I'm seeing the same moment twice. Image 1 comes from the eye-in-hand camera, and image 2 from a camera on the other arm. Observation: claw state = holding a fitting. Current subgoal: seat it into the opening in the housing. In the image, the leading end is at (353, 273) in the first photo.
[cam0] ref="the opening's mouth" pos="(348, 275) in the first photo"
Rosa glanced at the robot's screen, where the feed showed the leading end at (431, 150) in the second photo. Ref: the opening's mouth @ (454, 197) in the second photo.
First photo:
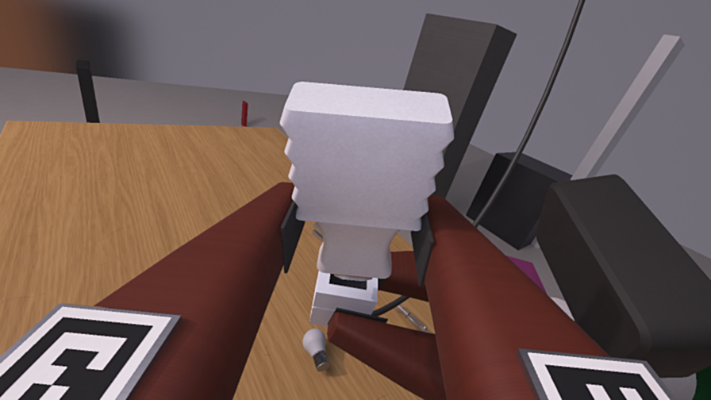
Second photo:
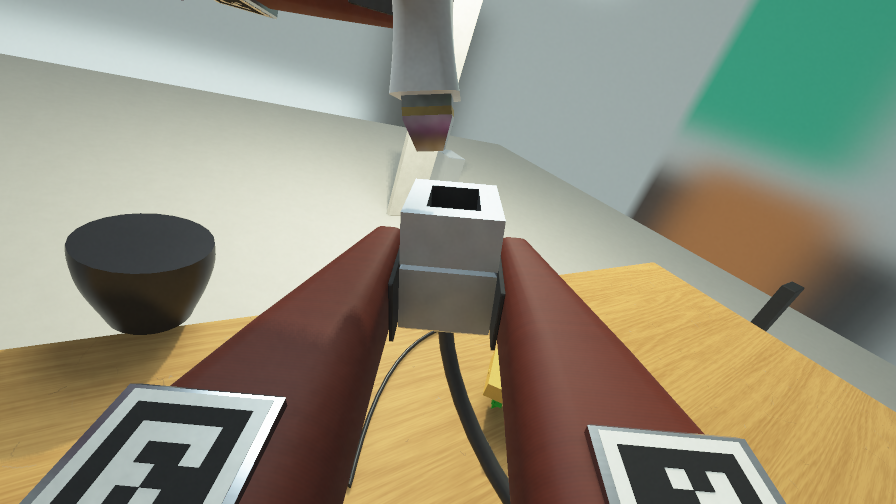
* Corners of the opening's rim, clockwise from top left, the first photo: (332, 261), (367, 267), (366, 290), (328, 283)
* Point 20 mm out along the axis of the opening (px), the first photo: (359, 243)
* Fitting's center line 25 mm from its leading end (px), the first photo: (357, 233)
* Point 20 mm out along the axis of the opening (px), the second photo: (464, 91)
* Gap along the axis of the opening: 9.1 mm
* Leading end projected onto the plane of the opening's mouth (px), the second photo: (429, 195)
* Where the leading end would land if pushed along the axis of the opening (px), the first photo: (348, 287)
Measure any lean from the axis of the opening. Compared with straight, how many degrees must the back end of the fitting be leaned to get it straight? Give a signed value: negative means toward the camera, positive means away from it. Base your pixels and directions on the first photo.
+8°
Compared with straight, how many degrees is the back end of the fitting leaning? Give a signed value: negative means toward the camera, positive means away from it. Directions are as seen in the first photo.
-8°
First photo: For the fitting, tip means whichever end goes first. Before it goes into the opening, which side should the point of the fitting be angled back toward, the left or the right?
It should be angled back toward the left.
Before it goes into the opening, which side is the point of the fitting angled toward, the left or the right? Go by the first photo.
It's angled toward the right.
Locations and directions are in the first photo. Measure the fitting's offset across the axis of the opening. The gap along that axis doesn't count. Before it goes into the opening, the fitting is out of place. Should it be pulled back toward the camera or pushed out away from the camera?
Pushed out
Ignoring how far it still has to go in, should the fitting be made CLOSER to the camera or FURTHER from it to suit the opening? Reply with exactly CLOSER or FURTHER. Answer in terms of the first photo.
FURTHER
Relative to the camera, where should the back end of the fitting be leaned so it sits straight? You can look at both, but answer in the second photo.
Toward the camera
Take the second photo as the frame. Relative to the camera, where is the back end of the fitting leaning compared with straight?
Away from the camera
